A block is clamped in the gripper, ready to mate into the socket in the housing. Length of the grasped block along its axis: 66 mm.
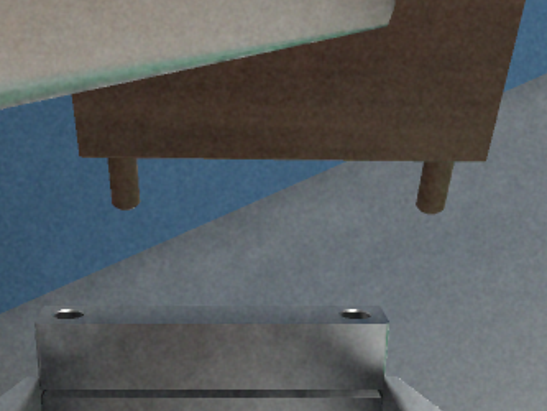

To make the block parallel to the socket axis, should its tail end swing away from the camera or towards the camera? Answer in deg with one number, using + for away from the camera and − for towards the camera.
22
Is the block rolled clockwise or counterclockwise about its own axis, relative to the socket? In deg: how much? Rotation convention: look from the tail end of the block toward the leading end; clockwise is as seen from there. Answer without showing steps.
clockwise, 2°
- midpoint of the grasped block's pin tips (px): (277, 206)
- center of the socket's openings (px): (211, 314)
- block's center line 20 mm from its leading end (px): (284, 74)
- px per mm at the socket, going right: 6.4
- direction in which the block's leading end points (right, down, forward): [0.00, 0.68, 0.73]
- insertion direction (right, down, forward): [0.00, 0.91, 0.43]
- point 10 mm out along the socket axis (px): (211, 250)
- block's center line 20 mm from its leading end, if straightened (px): (281, 60)
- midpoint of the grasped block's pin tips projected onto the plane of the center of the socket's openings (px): (273, 314)
